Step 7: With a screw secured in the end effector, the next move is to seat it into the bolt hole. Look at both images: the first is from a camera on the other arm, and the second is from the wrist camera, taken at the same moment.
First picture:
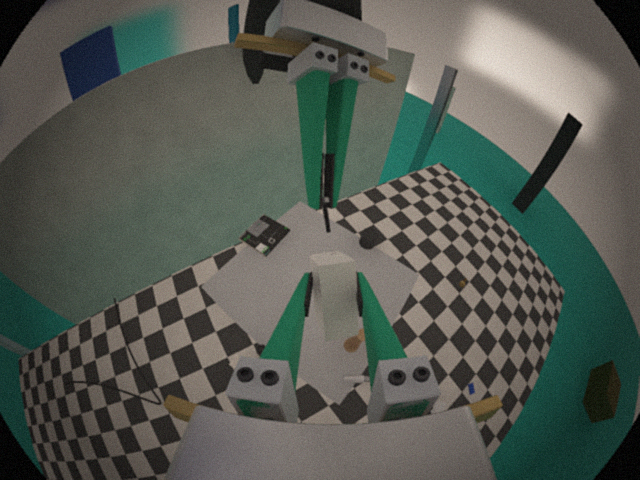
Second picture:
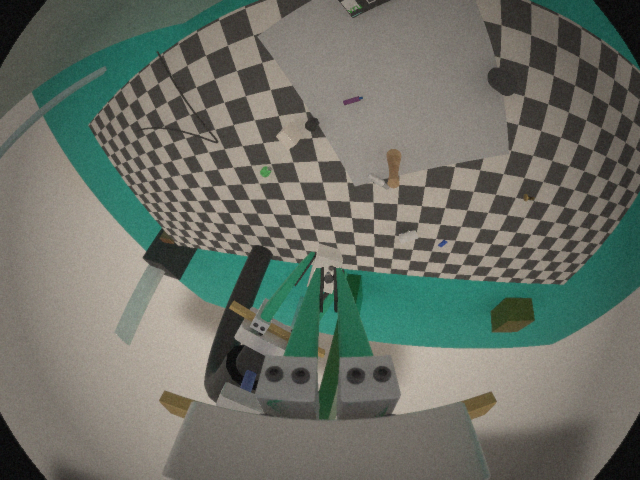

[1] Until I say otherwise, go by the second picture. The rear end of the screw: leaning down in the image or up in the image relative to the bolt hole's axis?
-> up
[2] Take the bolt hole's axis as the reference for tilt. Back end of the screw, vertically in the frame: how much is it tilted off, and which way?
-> 8°, up
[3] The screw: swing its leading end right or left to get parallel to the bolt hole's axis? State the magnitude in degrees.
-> 0°
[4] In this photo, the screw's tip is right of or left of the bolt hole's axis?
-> left
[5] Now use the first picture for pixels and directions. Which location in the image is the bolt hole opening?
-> (333, 253)
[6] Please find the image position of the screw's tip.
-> (328, 232)
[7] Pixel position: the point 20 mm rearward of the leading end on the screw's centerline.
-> (324, 202)
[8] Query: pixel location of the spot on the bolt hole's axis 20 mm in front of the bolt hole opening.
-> (330, 223)
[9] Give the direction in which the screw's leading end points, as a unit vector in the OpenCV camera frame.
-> [0.15, 0.99, -0.01]
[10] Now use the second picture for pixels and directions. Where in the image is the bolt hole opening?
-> (331, 268)
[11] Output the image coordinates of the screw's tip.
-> (328, 274)
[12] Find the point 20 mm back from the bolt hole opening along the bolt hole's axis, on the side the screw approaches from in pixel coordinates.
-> (331, 275)
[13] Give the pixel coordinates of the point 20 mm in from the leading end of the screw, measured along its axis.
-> (328, 278)
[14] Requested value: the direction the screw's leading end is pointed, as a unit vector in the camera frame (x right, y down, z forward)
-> [0.03, 0.01, 1.00]
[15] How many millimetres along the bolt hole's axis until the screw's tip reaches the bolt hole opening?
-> 14.3 mm
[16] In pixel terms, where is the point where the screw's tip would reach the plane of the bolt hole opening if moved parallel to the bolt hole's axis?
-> (328, 269)
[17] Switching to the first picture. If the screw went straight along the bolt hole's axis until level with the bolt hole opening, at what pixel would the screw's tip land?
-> (330, 254)
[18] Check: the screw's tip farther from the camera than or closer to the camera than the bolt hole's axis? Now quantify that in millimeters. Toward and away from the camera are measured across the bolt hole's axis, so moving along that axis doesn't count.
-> closer, 2.1 mm
